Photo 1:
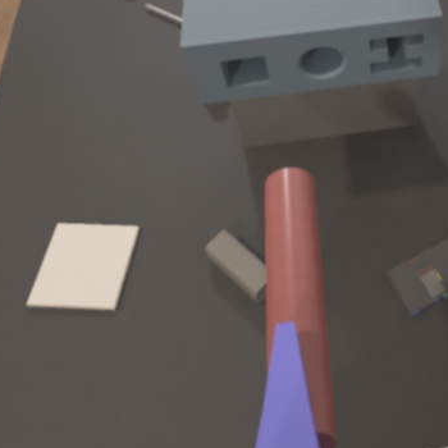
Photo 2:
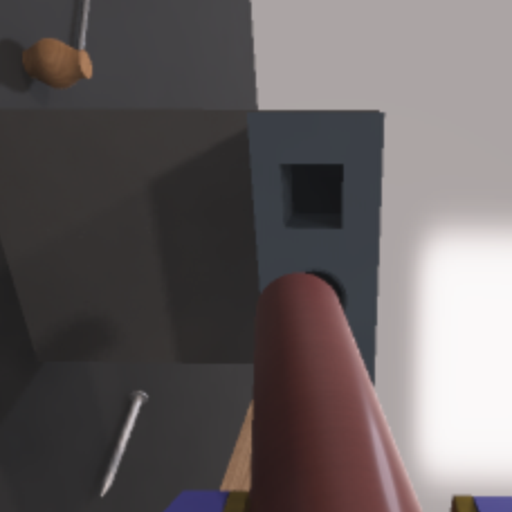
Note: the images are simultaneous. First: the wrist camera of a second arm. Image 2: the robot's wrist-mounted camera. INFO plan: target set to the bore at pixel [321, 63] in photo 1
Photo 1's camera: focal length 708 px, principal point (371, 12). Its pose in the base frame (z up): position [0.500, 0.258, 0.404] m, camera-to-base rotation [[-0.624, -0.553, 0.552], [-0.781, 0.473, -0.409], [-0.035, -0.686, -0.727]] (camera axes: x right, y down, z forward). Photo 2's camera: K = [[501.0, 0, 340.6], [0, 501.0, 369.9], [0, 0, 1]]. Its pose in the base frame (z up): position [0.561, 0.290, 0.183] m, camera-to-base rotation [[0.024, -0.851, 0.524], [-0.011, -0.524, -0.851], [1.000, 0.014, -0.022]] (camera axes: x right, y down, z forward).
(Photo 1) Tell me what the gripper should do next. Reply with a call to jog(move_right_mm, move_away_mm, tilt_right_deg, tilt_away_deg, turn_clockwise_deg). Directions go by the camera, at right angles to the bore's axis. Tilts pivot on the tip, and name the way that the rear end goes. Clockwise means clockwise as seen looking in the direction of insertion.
jog(16.4, 0.2, 0, 9, 0)
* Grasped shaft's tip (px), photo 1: (289, 184)
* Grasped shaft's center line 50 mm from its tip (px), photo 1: (295, 309)
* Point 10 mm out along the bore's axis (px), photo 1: (323, 81)
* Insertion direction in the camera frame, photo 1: [-0.13, -0.72, 0.68]
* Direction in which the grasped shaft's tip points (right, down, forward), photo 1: [-0.13, -0.59, 0.79]
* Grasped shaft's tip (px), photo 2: (298, 314)
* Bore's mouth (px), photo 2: (314, 299)
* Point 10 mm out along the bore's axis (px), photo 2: (312, 310)
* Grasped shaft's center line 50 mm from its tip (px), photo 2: (323, 455)
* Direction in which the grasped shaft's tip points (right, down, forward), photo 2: [-0.14, -0.46, 0.88]
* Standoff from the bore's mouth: 56.7 mm
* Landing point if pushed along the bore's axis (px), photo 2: (316, 250)
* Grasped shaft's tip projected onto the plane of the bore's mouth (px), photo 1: (283, 66)
